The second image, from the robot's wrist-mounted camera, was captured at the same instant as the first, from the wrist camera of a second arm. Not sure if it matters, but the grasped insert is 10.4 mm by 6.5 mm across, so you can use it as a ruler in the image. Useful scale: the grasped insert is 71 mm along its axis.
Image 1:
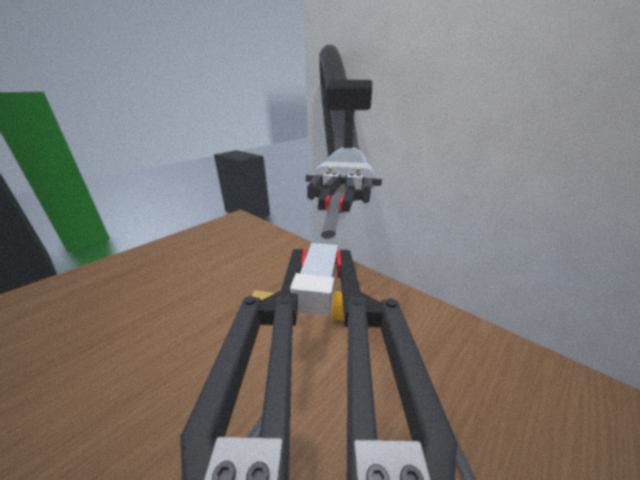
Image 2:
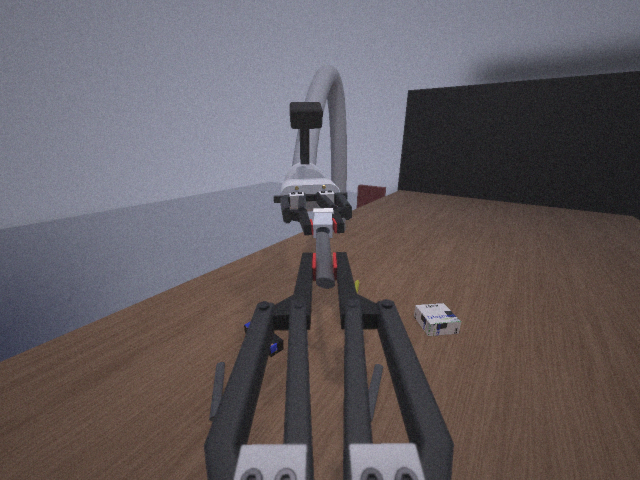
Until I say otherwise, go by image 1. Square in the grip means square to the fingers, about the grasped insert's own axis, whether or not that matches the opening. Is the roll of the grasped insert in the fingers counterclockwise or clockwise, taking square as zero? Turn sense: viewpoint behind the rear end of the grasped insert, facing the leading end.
clockwise
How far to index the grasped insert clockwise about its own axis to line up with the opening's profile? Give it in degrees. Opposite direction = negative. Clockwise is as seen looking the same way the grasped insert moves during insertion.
-16
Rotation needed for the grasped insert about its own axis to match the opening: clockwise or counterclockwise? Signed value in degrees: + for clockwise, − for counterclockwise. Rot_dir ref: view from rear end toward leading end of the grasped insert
-16
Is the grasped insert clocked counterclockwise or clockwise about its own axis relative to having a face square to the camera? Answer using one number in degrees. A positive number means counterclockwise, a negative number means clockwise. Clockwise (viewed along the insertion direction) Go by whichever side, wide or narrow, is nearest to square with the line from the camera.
-25
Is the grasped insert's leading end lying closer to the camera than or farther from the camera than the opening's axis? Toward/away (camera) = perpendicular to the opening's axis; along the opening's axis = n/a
closer
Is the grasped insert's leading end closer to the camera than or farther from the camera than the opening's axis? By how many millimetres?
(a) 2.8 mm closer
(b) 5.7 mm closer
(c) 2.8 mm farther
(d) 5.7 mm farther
a
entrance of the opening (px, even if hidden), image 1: [324, 252]
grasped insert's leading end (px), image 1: [328, 234]
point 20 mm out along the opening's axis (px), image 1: [328, 237]
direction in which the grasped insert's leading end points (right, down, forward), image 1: [-0.12, 0.48, -0.87]
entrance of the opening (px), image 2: [322, 231]
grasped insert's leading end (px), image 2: [322, 235]
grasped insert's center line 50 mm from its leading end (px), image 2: [324, 265]
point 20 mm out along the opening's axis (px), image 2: [322, 240]
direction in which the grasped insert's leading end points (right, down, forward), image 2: [-0.01, -0.36, 0.93]
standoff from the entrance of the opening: 18.5 mm
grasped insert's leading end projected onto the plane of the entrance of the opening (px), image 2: [322, 228]
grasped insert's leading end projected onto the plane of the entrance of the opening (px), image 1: [324, 248]
